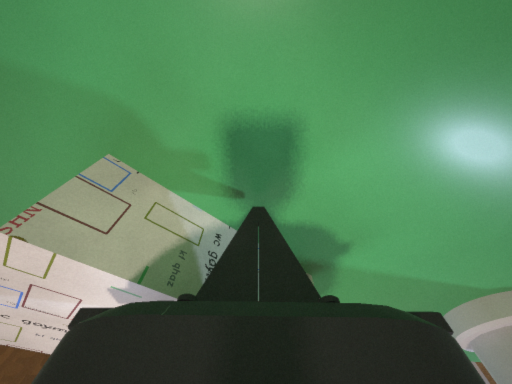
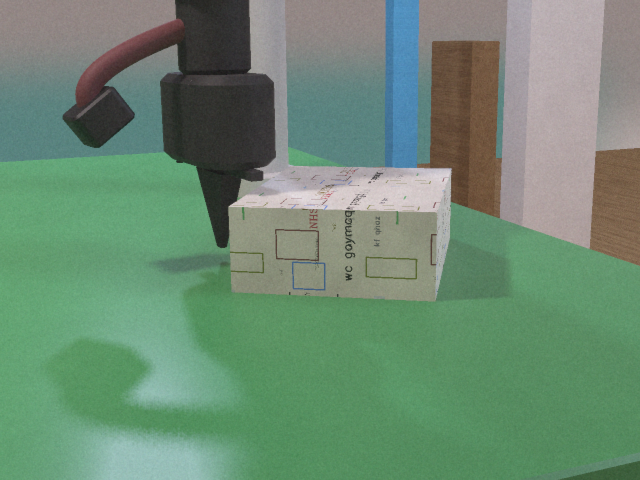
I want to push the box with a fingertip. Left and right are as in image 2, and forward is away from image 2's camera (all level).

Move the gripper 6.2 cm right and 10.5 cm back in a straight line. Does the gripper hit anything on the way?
Yes.
